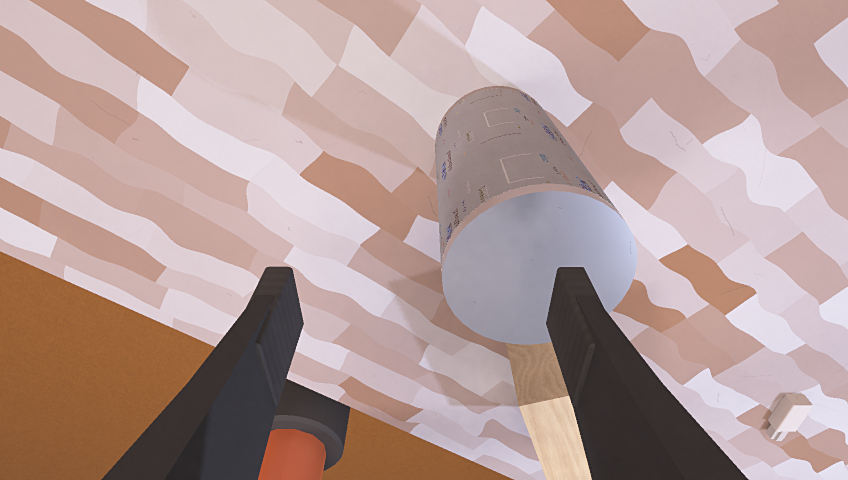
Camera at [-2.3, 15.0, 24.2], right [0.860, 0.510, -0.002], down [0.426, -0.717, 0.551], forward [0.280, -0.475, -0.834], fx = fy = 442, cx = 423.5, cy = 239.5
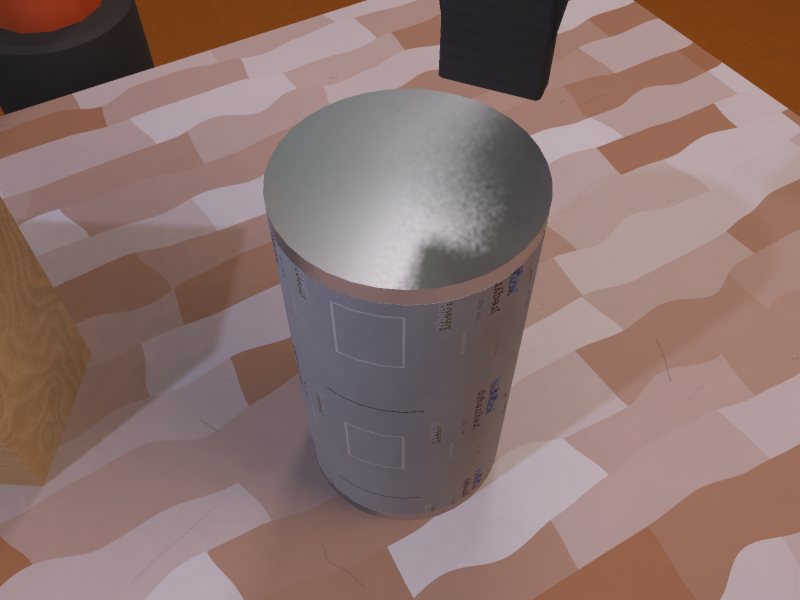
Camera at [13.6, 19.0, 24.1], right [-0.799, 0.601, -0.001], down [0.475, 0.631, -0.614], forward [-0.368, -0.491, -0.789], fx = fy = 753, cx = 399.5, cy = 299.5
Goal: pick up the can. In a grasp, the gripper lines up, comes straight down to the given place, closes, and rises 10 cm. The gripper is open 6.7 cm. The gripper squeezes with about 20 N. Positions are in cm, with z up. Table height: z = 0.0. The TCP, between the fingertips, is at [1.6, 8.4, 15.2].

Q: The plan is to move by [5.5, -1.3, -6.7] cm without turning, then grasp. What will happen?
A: It's held firmly, and lifts cleanly.

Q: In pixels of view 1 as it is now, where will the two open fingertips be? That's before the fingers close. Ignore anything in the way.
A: [441, 265] and [593, 265]
